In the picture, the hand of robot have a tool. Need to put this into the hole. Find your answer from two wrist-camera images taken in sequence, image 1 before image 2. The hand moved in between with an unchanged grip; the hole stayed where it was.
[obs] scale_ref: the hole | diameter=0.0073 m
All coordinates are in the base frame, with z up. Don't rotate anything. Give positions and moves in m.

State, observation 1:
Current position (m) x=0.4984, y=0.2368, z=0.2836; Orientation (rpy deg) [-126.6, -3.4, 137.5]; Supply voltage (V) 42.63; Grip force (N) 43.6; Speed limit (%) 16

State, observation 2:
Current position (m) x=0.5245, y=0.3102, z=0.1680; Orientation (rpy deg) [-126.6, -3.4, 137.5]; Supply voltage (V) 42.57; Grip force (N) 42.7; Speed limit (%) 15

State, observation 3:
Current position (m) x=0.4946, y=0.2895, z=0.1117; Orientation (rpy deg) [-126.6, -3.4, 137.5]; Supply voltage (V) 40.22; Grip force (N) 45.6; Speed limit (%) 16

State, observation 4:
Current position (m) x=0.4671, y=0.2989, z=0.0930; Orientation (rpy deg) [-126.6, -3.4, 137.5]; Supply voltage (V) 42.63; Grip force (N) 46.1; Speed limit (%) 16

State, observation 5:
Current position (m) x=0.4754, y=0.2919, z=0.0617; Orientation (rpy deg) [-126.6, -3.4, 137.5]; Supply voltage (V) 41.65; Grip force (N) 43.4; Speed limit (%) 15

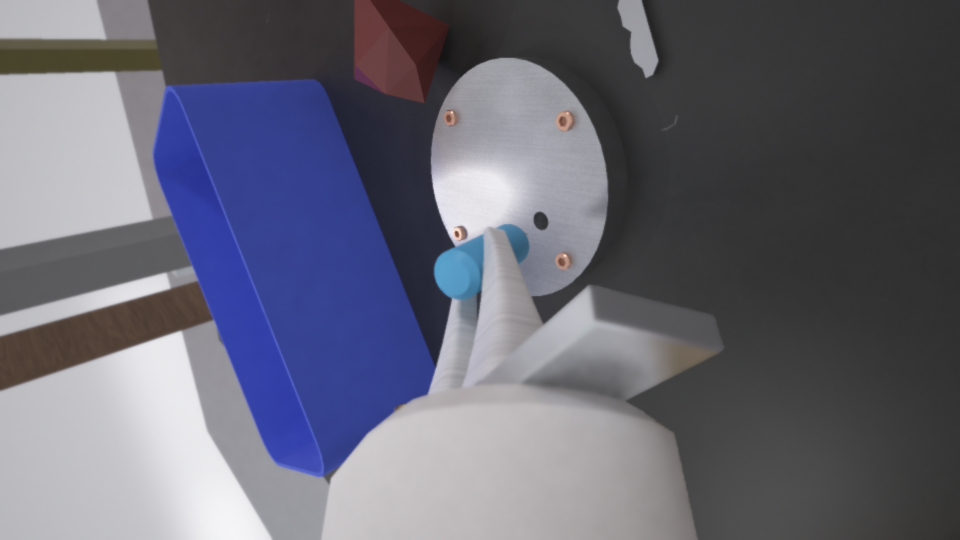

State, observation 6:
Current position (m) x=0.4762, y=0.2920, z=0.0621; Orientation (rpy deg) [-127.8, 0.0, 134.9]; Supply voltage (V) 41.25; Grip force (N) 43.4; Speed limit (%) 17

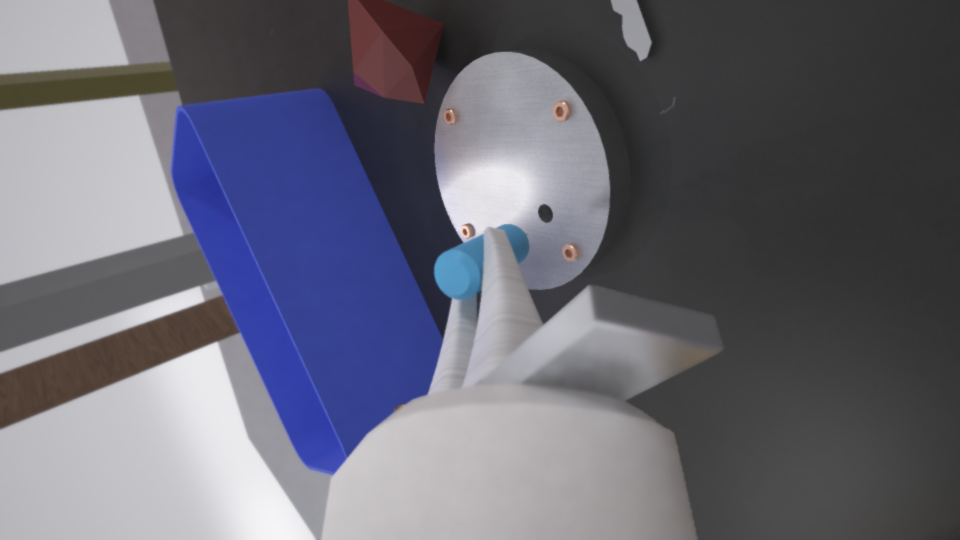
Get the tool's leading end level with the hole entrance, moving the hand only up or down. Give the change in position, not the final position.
x=0.0000, y=0.0000, z=-0.0181
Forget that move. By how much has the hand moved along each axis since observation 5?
x=0.0008, y=0.0001, z=0.0004
